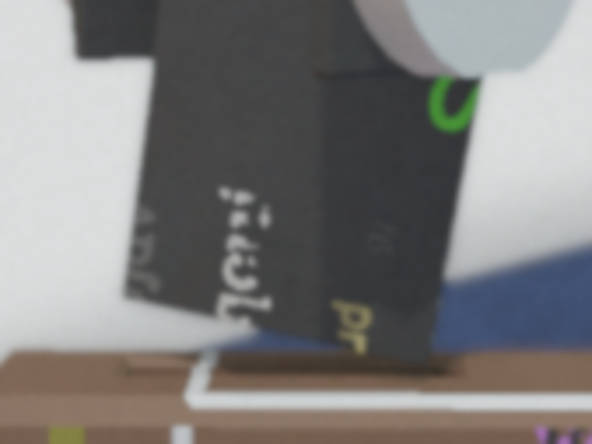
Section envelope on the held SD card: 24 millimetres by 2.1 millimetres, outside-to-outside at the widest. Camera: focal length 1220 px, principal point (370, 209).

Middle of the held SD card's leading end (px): (274, 329)
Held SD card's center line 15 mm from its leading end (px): (305, 137)
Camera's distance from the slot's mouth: 9.6 cm
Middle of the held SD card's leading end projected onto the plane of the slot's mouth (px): (274, 372)
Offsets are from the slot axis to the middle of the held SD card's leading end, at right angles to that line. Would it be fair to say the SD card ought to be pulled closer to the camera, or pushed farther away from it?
pushed
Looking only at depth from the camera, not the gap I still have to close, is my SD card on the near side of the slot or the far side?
It's on the near side.
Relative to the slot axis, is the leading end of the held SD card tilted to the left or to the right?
Left
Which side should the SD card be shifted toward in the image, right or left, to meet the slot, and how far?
Right, 1 mm
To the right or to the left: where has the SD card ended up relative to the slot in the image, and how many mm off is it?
To the left, 1 mm
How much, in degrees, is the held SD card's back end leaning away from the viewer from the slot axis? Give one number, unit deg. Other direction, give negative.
-3.6
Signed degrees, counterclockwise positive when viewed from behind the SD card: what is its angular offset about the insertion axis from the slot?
-10.5
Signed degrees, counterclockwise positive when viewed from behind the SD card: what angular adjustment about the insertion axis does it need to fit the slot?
+10.5
